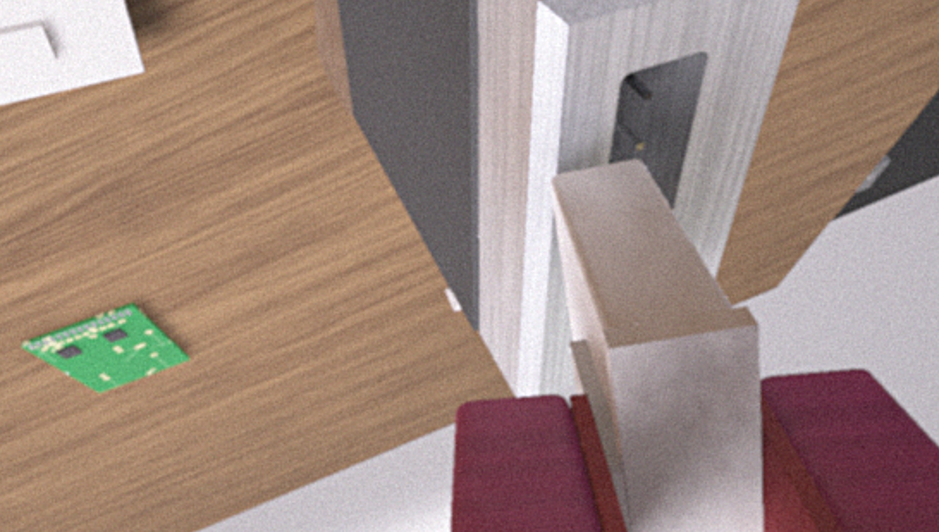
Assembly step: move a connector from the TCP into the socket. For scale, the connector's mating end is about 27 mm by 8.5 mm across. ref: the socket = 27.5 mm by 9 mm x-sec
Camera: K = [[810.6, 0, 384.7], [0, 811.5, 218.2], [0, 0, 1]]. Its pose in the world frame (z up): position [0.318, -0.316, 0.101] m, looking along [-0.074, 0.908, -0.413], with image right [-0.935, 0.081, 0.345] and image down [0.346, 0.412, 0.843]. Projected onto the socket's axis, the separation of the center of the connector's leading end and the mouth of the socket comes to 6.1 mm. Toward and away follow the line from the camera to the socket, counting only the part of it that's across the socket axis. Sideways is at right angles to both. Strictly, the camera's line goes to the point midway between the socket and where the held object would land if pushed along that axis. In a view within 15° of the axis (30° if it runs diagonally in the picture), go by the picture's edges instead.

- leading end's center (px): (609, 287)
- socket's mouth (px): (644, 178)
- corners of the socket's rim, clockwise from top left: (621, 75), (710, 48), (662, 258), (591, 283)
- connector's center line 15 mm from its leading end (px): (649, 387)
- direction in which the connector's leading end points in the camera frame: [0.03, -0.47, 0.88]
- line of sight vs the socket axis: 54 degrees
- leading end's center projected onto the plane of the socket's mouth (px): (578, 246)
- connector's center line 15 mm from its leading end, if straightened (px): (702, 409)
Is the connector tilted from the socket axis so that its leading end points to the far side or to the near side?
far side
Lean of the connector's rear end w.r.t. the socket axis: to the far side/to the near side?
near side
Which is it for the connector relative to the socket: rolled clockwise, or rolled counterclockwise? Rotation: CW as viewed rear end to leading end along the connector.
counterclockwise
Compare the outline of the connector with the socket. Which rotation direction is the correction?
Clockwise
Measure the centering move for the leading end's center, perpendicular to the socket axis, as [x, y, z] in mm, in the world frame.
[-7.4, -5.6, -2.4]
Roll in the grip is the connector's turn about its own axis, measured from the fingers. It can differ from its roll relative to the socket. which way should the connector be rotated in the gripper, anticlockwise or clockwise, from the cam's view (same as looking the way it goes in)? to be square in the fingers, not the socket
clockwise
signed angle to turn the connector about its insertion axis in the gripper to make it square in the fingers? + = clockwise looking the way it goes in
+5°
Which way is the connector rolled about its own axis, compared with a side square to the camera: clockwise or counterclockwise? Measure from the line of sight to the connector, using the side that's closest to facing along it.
clockwise
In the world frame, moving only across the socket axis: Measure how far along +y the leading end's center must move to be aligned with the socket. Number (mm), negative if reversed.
-5.6
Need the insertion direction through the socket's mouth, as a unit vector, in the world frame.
[0.04, 0.34, -0.94]
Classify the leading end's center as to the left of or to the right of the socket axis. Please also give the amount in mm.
9.3 mm left
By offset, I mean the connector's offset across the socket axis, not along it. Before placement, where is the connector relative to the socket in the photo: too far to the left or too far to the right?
It's too far to the left.
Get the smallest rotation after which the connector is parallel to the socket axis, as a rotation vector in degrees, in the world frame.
[-19, -16, -7]
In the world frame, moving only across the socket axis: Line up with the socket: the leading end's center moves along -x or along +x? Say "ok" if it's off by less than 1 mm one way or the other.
-x
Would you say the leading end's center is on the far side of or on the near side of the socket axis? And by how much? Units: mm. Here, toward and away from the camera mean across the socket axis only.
2.3 mm to the far side
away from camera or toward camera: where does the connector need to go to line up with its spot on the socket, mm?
toward camera, 2.3 mm
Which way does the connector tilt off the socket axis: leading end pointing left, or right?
right
